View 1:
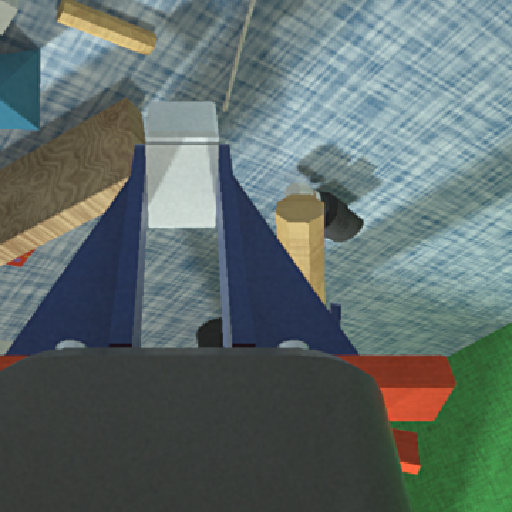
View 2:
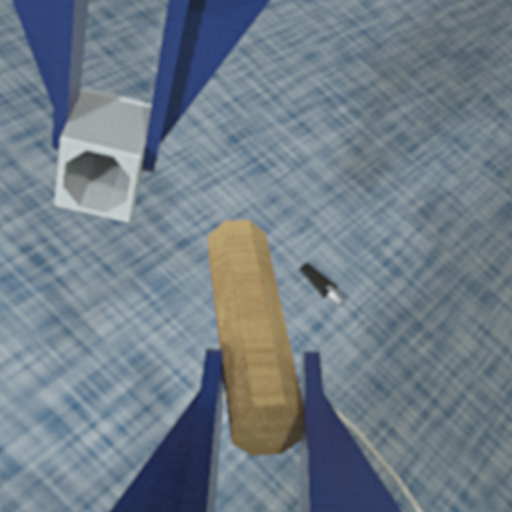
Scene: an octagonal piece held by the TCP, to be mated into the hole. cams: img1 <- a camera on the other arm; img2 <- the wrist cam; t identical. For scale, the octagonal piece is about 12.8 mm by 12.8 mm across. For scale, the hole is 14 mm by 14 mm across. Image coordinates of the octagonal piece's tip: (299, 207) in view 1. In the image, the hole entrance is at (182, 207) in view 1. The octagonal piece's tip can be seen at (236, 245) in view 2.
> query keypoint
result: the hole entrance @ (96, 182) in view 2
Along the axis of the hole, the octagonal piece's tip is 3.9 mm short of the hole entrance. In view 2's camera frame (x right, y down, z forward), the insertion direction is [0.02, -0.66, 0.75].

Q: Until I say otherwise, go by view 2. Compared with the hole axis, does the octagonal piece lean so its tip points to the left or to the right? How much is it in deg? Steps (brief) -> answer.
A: Tip at (236, 245)
50 mm back along its center line: (264, 406)
If it were straight, that would be at (225, 399)
The difference has a component of 40.1 px to the right
At about 5.64 px/mm, that's 40.1 / 5.64 = 7.1 mm
Its rear end leans asin(7.1 / 50) = 8° that way, so its tip points to the left
Answer: 8° left

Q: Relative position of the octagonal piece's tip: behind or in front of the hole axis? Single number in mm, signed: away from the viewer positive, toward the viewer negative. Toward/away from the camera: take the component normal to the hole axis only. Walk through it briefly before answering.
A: View 2: tip at (236, 245), hole at (96, 182)
View 1: tip at (299, 207), hole at (182, 207)
Let g be the gap along the axis, d the offset away from view 2's camera, and s the offset to the right in view 2
s ≈ 32.4 mm
In view 2 it looks 1.3 mm out along the axis: 0.51 g + 0.85 d - 0.15 s = 1.3
In view 1 it looks 0.1 mm out along the axis: 0.8 g - 0.6 d = 0.1
Solving: g = 3.8 mm, d = 4.9 mm
Answer: +4.9

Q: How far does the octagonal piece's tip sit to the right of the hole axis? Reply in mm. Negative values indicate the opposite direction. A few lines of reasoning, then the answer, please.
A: Tip at (236, 245), hole at (96, 182)
Gap along the axis ≈ 3.9 mm
Pushed straight in, it lands at (237, 235)
Its miss has a component of 149.1 px to the right
Scale that way ≈ 4.6 px/mm
Offset = 149.1 / 4.6 = 32.4 mm
Answer: +32.4
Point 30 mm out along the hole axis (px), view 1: (182, 289)
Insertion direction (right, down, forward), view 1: [0.00, -0.84, -0.54]
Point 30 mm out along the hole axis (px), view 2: (68, 259)
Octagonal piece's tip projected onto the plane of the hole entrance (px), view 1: (301, 196)
